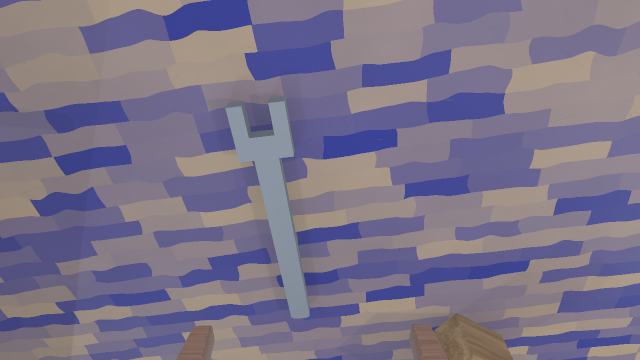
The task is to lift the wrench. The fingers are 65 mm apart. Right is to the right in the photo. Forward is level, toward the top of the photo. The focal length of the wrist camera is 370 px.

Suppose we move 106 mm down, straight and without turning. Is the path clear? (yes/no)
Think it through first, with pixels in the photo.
Path of the gripper's tip: (312, 331) to (312, 171)
Height above the table: 126 mm to 20 mm
Nothing is in the way.
Answer: yes

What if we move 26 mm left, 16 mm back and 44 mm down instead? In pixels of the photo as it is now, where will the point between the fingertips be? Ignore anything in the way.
(256, 271)

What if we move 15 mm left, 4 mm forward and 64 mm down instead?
(281, 208)

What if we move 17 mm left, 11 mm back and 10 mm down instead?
(266, 327)
